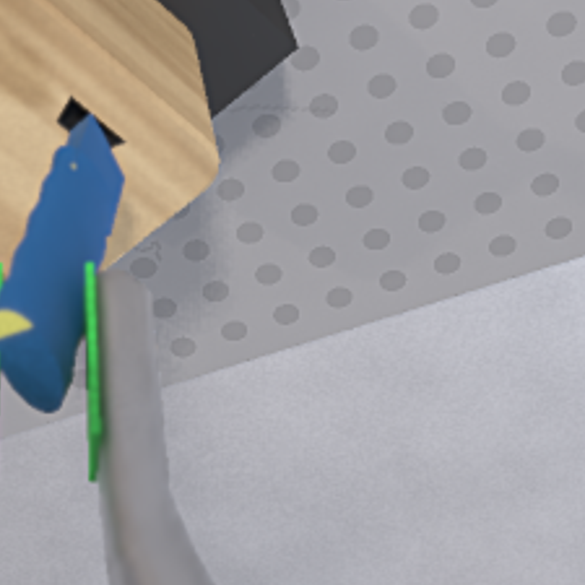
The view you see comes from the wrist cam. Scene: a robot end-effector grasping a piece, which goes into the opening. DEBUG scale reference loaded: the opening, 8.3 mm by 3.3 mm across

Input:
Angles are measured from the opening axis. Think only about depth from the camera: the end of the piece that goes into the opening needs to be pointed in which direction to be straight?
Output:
Toward the camera

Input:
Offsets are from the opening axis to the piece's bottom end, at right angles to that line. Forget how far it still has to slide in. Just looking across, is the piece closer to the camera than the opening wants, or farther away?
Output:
closer

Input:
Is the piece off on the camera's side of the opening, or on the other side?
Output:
the camera's side

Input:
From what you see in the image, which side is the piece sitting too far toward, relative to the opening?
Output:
The right

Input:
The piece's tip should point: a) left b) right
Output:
a

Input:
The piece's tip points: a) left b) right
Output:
b

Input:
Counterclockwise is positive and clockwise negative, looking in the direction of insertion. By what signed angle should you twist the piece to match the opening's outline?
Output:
+18°
